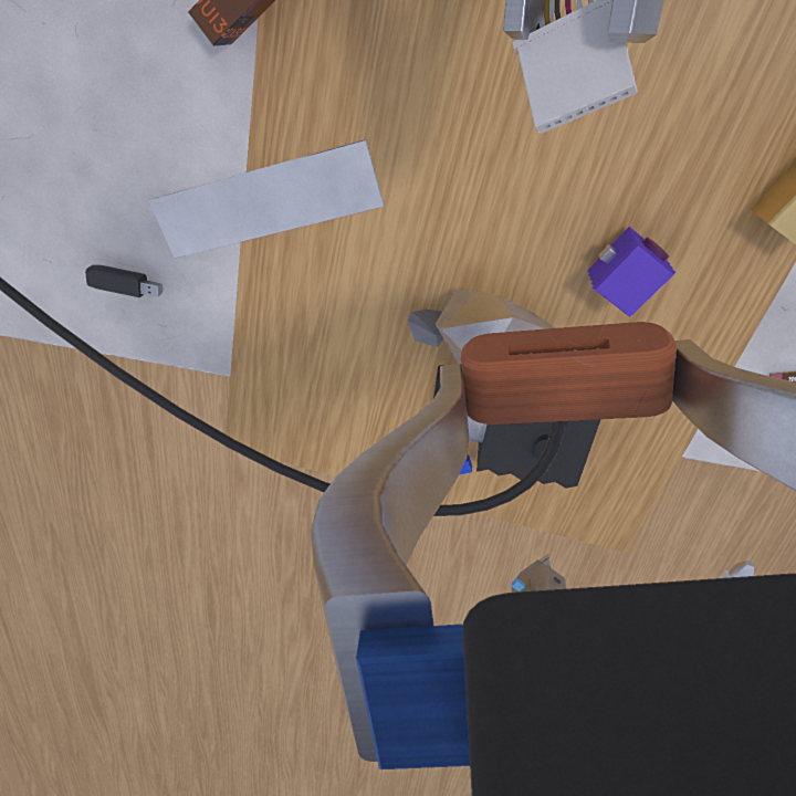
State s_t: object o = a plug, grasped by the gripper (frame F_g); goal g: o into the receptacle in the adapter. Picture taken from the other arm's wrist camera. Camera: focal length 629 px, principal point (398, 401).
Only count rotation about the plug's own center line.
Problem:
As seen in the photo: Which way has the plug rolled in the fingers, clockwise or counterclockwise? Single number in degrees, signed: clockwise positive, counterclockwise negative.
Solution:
11
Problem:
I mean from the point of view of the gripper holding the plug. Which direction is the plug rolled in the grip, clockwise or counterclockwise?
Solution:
counterclockwise
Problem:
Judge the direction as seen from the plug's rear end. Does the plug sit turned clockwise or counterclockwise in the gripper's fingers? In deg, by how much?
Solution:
counterclockwise, 11°
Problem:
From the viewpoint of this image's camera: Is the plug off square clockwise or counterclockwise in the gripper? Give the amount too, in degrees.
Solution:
clockwise, 11°
